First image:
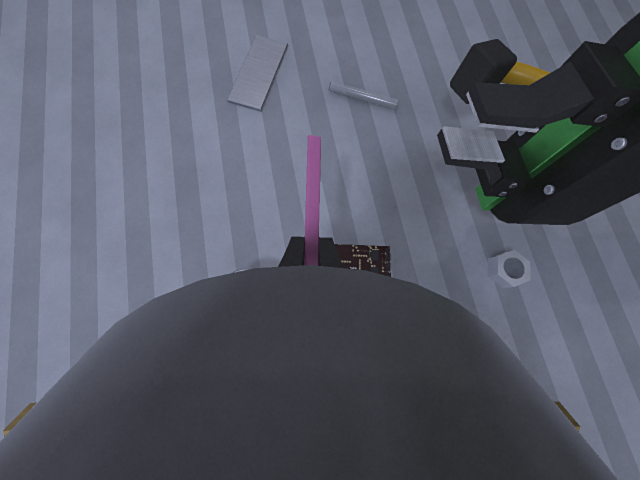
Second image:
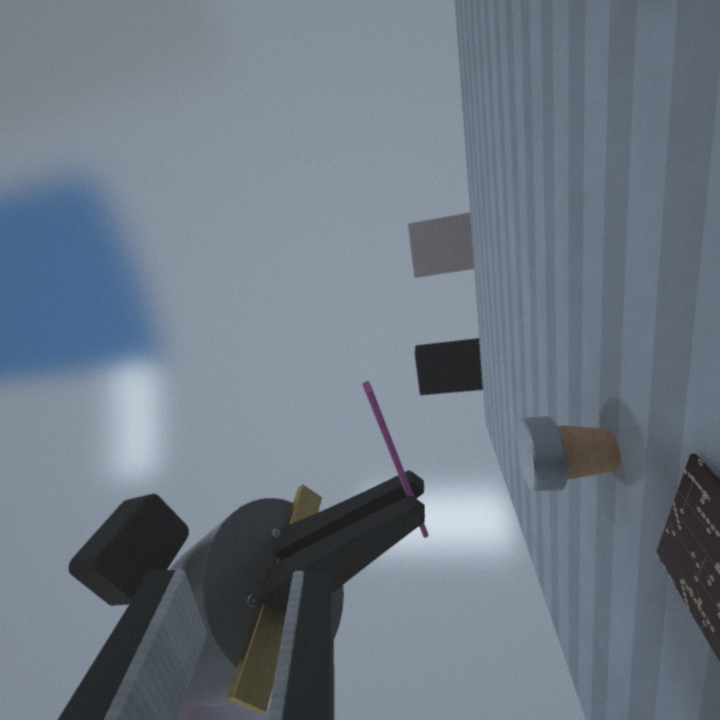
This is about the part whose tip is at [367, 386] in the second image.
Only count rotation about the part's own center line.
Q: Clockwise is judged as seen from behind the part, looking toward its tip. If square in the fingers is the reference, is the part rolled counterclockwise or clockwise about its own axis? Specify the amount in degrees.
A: Clockwise, 18°
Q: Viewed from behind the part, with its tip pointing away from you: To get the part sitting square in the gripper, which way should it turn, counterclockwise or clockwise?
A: Counterclockwise
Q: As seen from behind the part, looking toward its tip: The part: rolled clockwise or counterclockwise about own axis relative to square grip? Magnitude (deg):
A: Clockwise, 18°
